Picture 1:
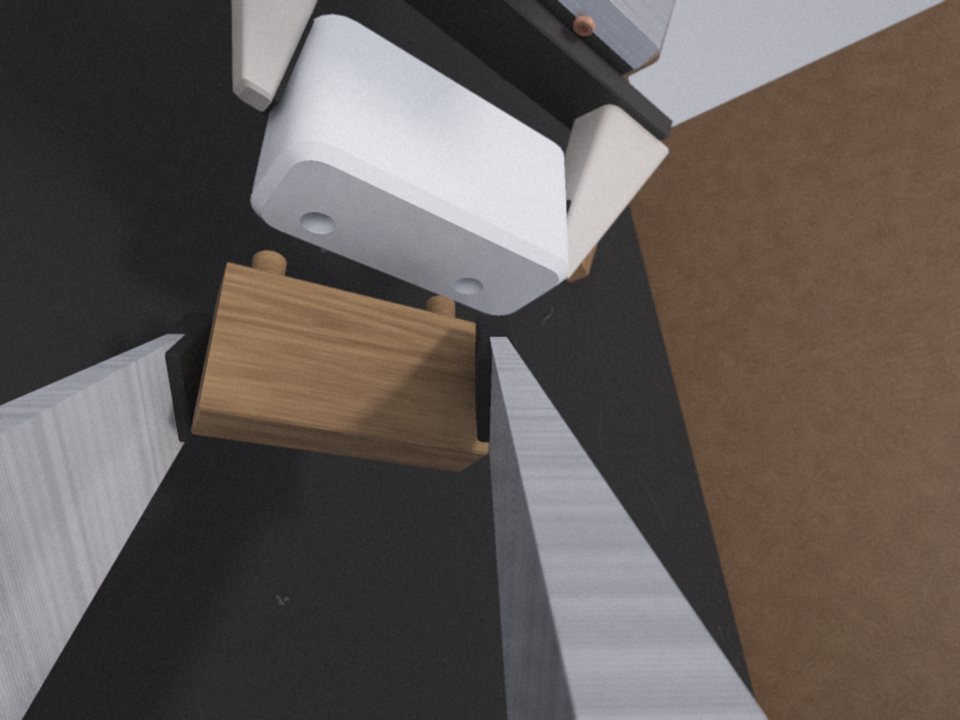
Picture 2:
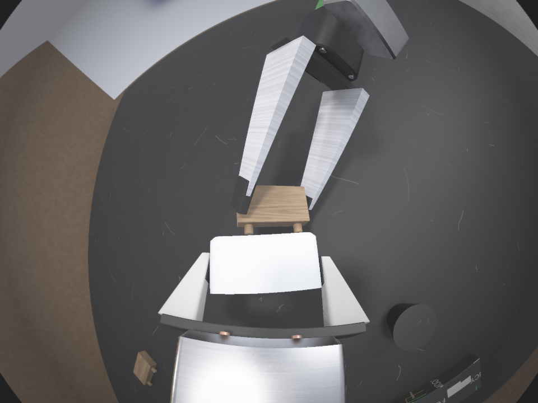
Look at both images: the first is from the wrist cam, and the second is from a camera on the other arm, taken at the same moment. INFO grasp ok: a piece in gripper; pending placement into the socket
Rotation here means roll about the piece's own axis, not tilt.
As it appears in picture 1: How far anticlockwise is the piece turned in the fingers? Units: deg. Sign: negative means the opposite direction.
-25
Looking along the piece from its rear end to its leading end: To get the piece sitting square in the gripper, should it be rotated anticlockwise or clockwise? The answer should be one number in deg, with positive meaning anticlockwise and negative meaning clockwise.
25
